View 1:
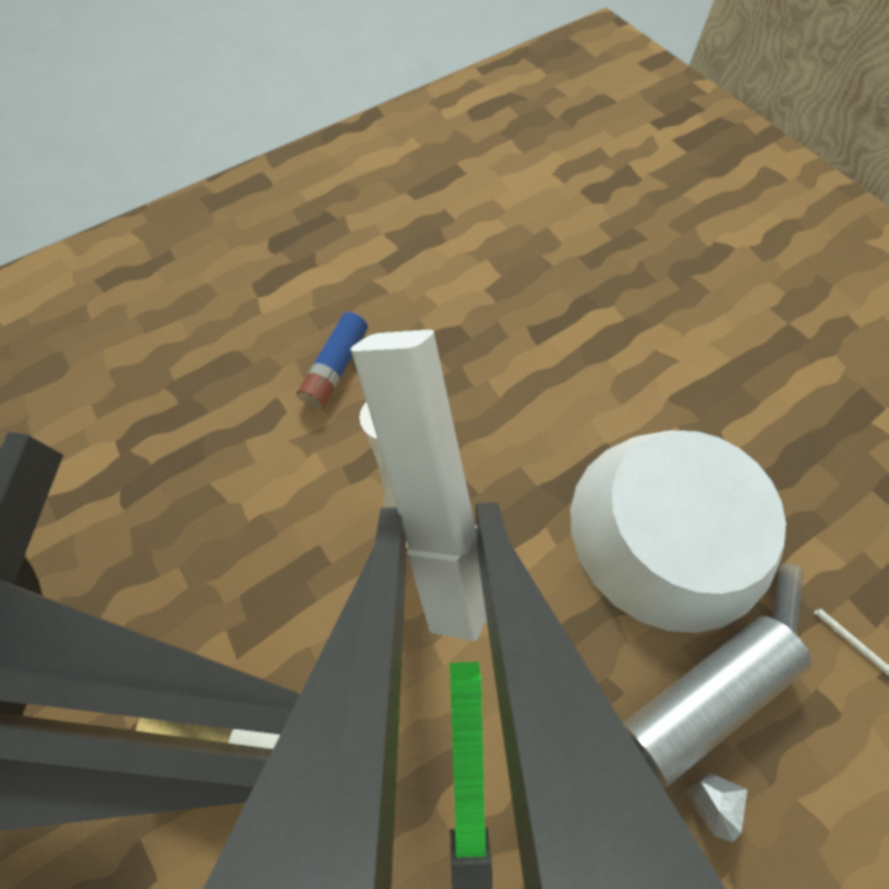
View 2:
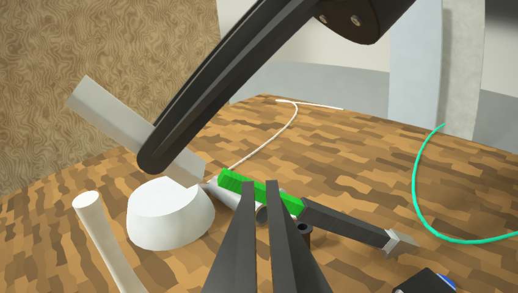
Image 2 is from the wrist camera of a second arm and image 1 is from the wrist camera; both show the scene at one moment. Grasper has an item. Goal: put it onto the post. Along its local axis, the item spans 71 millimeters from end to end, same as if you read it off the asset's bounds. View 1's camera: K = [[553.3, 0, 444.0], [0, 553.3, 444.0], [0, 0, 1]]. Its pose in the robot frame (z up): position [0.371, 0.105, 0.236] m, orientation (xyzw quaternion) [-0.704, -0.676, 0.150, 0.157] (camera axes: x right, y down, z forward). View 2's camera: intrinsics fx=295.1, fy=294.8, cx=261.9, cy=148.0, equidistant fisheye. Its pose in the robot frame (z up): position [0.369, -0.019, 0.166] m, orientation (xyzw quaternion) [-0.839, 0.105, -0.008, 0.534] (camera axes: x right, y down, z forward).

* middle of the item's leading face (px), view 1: x=461, y=618
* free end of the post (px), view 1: x=465, y=670
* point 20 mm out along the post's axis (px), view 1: x=462, y=593
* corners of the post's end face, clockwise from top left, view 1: x=449, y=662, x=478, y=661, x=481, y=679, x=450, y=680
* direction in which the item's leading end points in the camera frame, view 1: [0.20, 0.87, 0.46]
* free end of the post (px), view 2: x=220, y=176
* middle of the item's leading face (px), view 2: x=196, y=175
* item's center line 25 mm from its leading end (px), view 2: x=157, y=148
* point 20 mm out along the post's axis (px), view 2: x=184, y=161
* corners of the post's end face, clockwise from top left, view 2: x=223, y=167, x=224, y=174, x=217, y=185, x=217, y=178
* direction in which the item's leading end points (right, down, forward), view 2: [0.63, 0.53, 0.57]
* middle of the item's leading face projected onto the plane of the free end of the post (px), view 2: x=216, y=183
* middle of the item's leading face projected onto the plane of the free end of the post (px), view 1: x=463, y=659

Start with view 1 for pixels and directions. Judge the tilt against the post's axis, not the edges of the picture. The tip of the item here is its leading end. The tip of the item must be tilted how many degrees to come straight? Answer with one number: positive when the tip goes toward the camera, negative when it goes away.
+17°

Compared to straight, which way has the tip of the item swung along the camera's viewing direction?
Away from the camera

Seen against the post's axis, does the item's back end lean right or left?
left

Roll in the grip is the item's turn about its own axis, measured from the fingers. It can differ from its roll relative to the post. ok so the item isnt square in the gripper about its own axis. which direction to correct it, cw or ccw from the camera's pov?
ccw

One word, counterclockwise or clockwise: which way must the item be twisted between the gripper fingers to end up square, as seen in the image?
counterclockwise

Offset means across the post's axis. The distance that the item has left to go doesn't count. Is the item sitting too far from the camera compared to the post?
Yes

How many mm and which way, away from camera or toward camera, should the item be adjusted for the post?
4.5 mm toward the camera.

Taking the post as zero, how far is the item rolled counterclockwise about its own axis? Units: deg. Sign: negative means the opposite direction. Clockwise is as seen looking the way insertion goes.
-27

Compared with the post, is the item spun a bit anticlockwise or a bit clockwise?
clockwise
